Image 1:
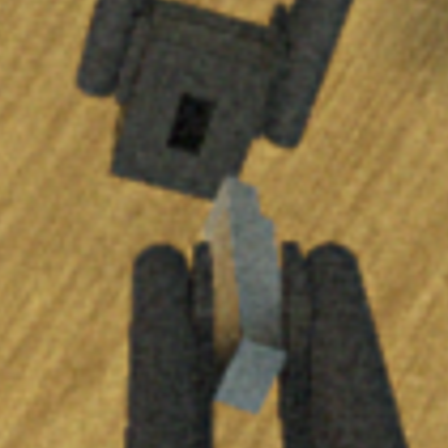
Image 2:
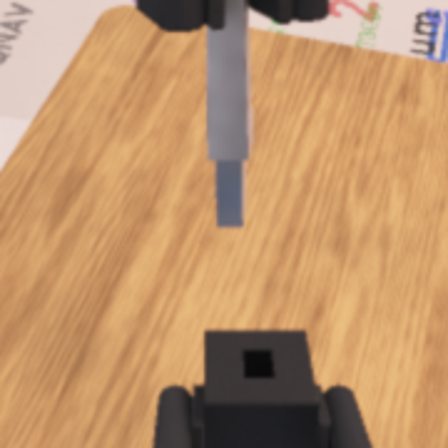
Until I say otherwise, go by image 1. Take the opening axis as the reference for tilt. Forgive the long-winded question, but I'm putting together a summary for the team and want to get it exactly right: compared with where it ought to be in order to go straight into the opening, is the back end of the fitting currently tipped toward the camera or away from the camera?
Away

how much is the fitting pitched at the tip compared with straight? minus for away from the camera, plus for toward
+1.6°

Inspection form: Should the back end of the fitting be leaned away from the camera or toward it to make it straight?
The back end should be leaned 1.6° toward the camera.

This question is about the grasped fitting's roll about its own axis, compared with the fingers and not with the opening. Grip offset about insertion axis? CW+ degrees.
+22.1°

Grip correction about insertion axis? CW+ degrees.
-22.1°

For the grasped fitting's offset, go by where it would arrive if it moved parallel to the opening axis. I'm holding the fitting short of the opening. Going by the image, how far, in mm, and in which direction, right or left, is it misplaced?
4.9 mm, right

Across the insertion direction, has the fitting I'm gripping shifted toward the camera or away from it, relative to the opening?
It has shifted away from the camera.

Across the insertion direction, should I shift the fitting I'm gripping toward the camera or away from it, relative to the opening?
I should shift it toward the camera.
